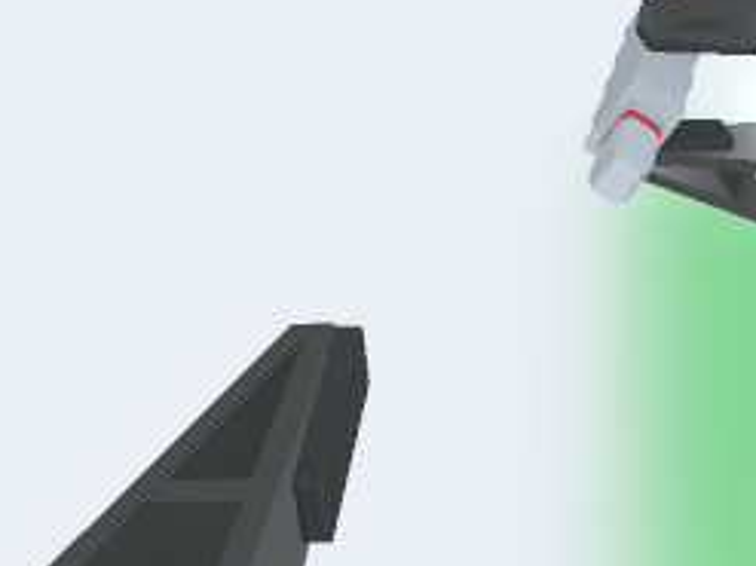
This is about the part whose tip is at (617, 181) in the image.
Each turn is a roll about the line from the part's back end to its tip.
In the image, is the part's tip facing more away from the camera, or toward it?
toward

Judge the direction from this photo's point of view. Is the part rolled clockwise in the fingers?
yes

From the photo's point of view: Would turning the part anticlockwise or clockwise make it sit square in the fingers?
anticlockwise

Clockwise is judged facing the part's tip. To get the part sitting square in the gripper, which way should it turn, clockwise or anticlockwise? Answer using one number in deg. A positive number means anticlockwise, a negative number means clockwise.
21
